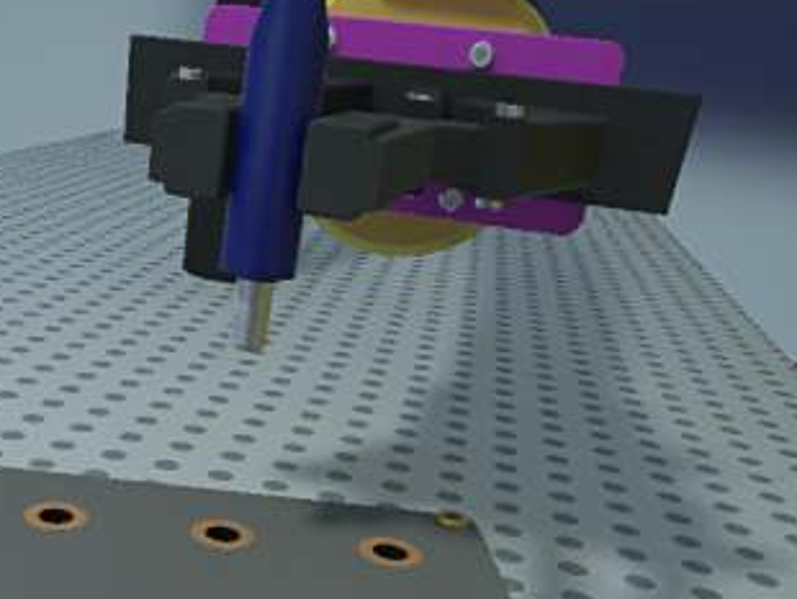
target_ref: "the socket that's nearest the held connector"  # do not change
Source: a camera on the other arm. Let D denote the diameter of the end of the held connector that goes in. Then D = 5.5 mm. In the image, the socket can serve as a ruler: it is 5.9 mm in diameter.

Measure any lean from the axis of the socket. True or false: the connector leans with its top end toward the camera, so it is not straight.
False

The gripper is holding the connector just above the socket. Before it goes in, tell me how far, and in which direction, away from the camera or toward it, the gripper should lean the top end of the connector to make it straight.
6 degrees, toward the camera
